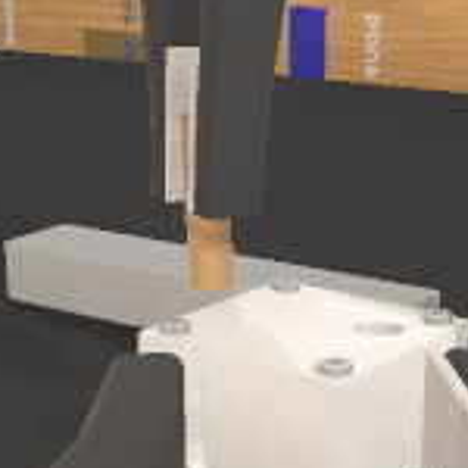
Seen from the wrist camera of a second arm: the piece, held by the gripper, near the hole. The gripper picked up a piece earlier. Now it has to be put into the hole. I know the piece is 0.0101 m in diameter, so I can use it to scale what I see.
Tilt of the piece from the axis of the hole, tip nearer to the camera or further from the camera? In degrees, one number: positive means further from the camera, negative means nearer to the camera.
+1
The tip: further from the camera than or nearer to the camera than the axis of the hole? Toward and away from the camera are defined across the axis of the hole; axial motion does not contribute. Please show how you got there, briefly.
Tip at [212, 284], hole at [378, 326]
Gap along the axis ≈ 2.0 mm
Pushed straight in, it lands at [212, 292]
Its miss has a component of 31.5 px further from the camera
Scale that way ≈ 1.31 px/mm
Offset = 31.5 / 1.31 = 24.0 mm
=> further
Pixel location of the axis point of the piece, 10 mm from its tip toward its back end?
[209, 242]
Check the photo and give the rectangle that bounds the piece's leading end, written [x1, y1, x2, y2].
[190, 277, 233, 290]
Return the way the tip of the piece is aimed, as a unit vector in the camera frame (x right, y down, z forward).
[0.03, 0.90, 0.43]
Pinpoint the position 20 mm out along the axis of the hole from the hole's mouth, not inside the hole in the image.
[382, 236]
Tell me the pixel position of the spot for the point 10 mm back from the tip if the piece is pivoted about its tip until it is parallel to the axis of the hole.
[211, 242]
